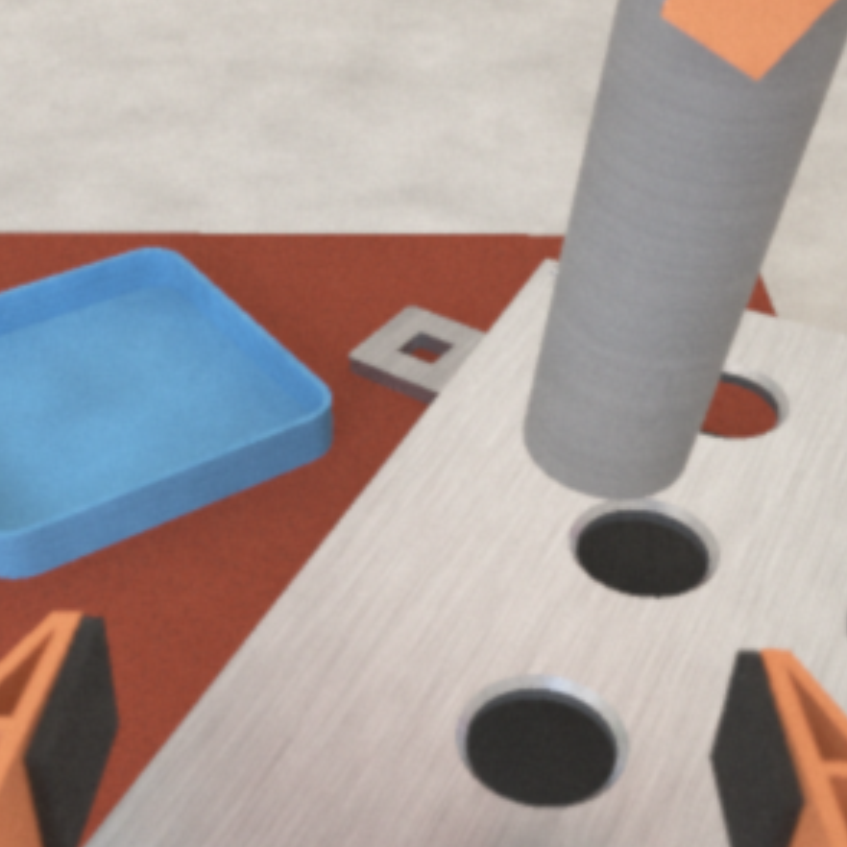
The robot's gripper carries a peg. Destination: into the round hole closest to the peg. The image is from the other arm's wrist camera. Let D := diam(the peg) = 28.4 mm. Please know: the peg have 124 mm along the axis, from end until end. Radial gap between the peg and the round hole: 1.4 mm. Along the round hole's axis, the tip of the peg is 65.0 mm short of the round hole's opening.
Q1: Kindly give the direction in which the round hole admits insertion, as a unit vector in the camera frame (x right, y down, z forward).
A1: [-0.01, 0.65, 0.76]

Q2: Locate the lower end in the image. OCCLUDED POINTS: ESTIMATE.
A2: (605, 440)

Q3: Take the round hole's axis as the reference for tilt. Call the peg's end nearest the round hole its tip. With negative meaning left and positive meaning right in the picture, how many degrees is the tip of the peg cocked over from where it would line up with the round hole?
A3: -5°

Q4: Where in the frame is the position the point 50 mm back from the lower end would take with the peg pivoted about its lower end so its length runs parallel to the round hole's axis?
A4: (659, 143)

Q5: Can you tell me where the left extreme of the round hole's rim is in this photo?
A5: (466, 725)

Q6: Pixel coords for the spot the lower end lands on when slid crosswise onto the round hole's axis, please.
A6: (585, 484)

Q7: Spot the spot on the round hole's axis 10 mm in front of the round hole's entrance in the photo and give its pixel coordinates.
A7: (547, 706)

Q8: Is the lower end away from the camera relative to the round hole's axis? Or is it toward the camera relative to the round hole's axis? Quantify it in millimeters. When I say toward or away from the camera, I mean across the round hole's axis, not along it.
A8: away, 12.6 mm

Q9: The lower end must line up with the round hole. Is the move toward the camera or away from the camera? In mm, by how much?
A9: toward, 12.6 mm

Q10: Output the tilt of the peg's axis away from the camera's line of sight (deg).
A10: 49°

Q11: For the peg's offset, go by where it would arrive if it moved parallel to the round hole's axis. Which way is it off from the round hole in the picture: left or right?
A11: Right

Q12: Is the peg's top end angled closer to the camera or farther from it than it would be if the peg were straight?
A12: It's angled closer to the camera.

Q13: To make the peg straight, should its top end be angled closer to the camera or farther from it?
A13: It should be angled farther from the camera.

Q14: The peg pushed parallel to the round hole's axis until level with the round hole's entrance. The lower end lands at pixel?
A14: (559, 694)
